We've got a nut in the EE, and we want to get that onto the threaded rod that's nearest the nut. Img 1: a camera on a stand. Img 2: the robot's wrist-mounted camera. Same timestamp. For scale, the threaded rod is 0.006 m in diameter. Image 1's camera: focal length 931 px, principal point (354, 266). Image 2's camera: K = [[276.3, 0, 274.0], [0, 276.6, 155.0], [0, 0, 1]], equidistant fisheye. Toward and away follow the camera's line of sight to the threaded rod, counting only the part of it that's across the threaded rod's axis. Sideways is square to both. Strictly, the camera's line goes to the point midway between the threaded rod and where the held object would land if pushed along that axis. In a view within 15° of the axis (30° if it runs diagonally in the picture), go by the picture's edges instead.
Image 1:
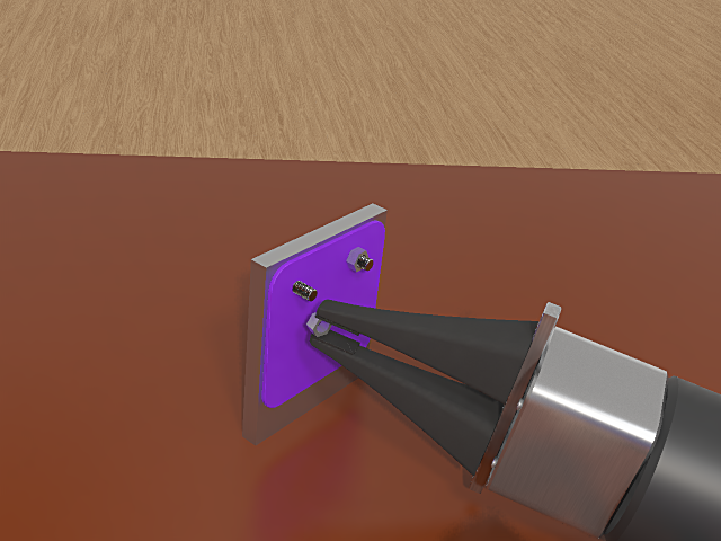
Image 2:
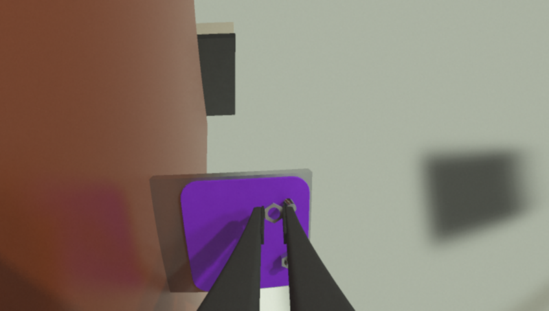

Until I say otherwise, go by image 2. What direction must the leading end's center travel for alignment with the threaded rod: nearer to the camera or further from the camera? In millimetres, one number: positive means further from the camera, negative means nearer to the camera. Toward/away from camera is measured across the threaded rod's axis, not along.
5
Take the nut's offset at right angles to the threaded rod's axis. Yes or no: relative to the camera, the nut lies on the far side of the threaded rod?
No
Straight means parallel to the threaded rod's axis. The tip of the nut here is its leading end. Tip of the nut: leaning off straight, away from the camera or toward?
Away
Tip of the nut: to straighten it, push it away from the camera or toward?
Toward
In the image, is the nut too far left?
Yes
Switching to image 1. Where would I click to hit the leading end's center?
(316, 320)
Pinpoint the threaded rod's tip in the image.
(313, 295)
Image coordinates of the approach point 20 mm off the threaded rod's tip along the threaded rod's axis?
(348, 314)
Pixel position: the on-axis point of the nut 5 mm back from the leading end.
(322, 326)
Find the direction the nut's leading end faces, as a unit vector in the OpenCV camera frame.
[-0.60, -0.46, 0.65]
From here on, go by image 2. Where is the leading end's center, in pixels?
(272, 211)
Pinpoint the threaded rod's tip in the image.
(291, 208)
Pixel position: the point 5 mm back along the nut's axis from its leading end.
(273, 213)
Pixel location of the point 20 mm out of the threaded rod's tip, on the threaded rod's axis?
(299, 223)
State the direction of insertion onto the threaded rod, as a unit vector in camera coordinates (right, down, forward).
[-0.16, -0.19, 0.97]
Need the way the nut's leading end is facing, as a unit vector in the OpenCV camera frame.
[-0.14, 0.03, 0.99]
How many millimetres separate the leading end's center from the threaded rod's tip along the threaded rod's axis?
3 mm
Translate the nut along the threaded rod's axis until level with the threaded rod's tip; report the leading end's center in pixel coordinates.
(271, 209)
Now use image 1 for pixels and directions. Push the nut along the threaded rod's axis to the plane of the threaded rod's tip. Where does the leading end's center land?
(310, 317)
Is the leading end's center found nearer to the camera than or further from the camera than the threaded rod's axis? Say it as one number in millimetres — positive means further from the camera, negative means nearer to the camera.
7
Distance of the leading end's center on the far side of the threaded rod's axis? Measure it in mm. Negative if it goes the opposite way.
7
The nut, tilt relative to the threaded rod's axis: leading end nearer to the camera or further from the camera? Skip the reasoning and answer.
further
